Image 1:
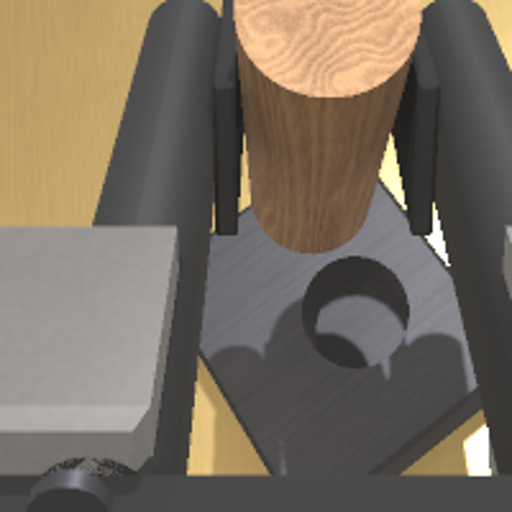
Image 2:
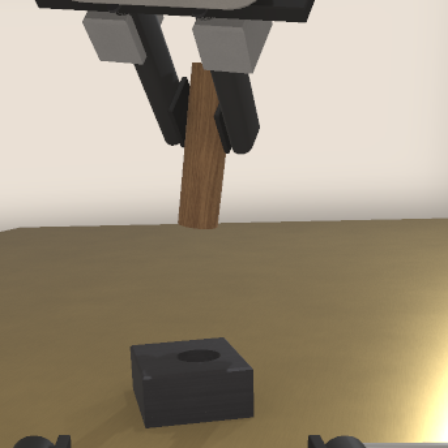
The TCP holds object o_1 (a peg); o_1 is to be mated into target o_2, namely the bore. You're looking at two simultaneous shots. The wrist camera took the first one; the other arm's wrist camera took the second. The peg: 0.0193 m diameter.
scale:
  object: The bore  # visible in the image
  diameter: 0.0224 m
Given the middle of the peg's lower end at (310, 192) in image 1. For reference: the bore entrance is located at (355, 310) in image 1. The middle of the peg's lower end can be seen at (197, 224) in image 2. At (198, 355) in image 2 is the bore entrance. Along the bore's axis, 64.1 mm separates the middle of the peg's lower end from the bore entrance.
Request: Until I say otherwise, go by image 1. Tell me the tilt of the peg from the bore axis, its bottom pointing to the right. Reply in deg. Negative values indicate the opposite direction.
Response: -9
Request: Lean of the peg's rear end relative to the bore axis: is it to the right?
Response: Yes
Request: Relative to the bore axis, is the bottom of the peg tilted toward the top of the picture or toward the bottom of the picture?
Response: Up
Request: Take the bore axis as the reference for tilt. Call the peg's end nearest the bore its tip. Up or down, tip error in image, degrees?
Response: Up 2°
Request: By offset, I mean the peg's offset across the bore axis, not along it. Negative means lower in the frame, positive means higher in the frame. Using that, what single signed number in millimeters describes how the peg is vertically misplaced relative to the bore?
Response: +5.2 mm
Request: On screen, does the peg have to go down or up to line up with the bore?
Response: Down
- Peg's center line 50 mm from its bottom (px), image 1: (321, 78)
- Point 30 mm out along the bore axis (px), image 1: (337, 276)
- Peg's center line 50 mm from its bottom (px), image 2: (209, 112)
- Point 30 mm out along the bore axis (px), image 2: (196, 297)
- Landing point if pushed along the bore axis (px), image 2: (202, 352)
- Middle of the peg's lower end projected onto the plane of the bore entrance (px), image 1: (353, 285)
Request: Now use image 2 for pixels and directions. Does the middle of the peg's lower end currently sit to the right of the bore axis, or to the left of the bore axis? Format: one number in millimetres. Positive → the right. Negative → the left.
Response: 2.0
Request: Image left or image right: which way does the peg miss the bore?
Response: Image right
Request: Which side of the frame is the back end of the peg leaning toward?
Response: Right
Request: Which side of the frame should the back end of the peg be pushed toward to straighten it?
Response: Left
